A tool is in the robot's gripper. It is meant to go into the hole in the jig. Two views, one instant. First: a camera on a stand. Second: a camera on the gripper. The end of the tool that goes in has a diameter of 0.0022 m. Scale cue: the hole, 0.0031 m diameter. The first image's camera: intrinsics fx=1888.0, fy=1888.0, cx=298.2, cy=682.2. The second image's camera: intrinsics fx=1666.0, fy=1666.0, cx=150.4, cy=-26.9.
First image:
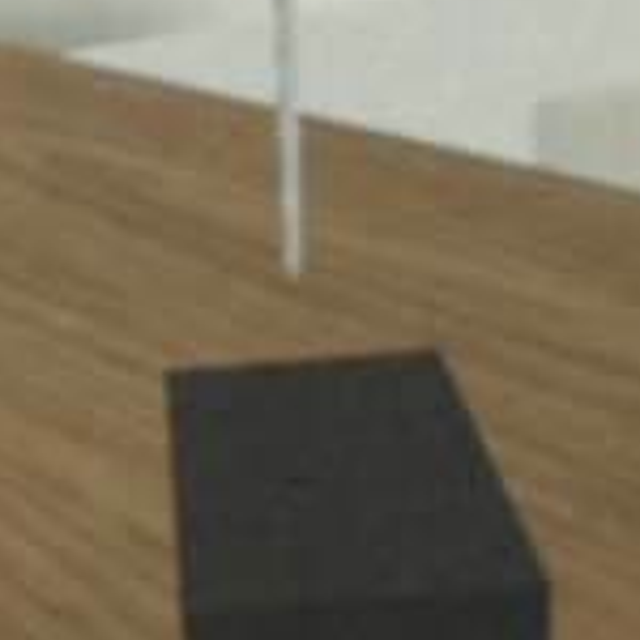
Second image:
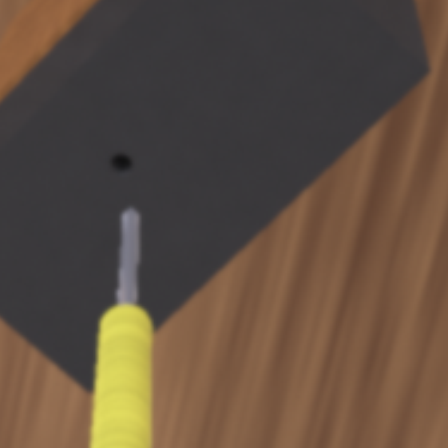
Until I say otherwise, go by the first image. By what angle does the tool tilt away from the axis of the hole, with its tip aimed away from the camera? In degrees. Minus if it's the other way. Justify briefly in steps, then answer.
If it were straight, the tool would be seen about 73° from end-on
It's seen about 78° from end-on
Its rear end leans 78 - 73 = 5° away from the camera, so its tip points toward the camera
Answer: -5

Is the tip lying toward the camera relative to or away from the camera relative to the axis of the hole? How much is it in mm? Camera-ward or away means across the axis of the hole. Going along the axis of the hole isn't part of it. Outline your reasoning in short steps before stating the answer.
The first image: tip at (293, 289), hole at (300, 478)
The second image: tip at (131, 208), hole at (121, 164)
Let g be the gap along the axis, d the offset away from the first image's camera, and s the offset to the right in the first image
s ≈ 0.5 mm
In the first image it looks 22.5 mm out along the axis: 0.93 g + 0.38 d = 22.5
In the second image it looks 5.9 mm out along the axis: 0.41 g - 0.77 d + 0.49 s = 5.9
Solving: g = 22.3 mm, d = 4.5 mm
Answer: 4.5 mm away

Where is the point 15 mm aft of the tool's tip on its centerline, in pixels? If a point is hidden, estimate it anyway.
(289, 160)

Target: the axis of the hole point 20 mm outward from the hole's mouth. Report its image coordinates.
(291, 321)

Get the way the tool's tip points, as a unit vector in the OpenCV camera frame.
[0.03, 0.92, 0.40]

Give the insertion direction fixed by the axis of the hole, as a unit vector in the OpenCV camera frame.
[0.05, 0.88, 0.48]

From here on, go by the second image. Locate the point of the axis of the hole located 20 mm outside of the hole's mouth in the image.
(108, 217)

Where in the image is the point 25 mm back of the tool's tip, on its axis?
(128, 281)

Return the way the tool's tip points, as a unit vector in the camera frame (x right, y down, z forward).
[0.01, -0.25, 0.97]

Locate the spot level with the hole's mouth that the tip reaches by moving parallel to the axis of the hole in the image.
(144, 148)

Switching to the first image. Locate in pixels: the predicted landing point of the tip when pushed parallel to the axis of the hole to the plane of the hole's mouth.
(303, 464)
